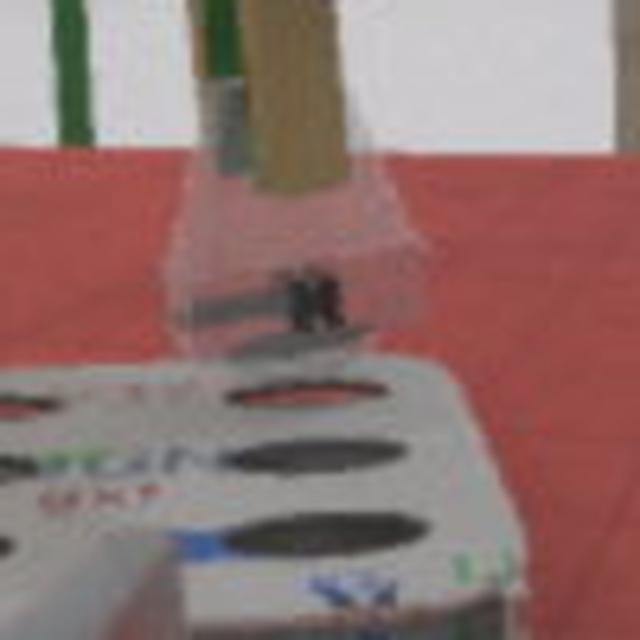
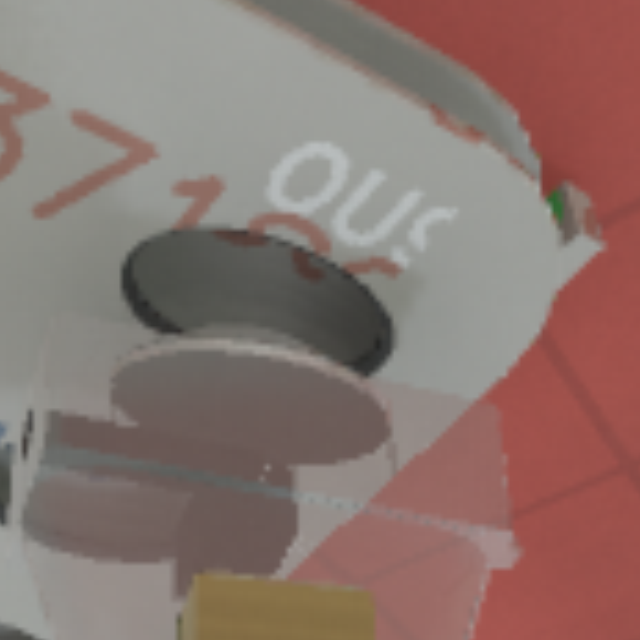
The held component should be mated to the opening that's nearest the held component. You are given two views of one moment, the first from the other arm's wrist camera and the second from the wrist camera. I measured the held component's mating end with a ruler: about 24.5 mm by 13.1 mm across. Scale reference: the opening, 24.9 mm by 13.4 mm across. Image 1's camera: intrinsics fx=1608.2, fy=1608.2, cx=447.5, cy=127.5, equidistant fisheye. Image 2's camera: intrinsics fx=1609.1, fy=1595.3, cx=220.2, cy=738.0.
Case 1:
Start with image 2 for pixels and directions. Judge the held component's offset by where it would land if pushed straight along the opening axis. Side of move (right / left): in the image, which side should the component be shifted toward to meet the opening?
Right
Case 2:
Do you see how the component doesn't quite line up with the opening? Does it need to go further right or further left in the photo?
It needs to go further right.
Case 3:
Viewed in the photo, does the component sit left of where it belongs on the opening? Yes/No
Yes
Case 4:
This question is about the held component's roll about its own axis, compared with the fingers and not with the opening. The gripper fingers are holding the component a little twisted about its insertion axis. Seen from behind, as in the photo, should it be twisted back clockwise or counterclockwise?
Counterclockwise
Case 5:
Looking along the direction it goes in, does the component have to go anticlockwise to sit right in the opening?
No
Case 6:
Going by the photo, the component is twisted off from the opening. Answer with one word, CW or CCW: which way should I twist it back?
CW
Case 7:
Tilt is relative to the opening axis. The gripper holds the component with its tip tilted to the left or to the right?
The tip is tilted to the right.
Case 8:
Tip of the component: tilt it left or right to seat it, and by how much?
Left by 5°
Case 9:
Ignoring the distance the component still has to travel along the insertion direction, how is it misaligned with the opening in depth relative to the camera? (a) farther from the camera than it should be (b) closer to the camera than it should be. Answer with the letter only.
a
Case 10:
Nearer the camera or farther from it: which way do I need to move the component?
Nearer the camera.
